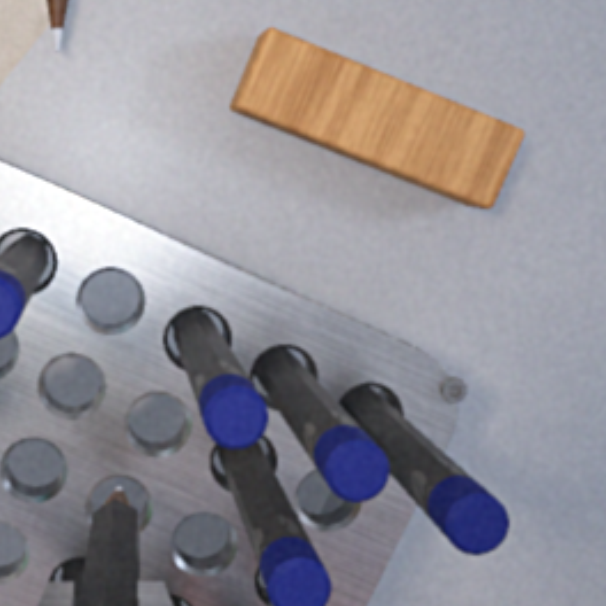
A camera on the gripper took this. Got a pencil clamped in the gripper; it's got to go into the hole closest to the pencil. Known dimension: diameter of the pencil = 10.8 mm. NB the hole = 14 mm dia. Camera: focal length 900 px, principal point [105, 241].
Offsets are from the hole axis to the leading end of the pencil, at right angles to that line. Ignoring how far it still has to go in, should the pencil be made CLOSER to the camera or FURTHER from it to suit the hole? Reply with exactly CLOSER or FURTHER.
FURTHER

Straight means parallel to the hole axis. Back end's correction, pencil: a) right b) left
a

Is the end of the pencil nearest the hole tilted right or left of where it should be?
right

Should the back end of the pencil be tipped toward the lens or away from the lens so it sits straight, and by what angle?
Away from the lens, 3°

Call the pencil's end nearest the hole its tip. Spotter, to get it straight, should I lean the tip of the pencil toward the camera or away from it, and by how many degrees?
Toward the camera, 3°

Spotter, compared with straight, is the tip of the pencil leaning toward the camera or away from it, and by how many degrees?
Away from the camera, 3°
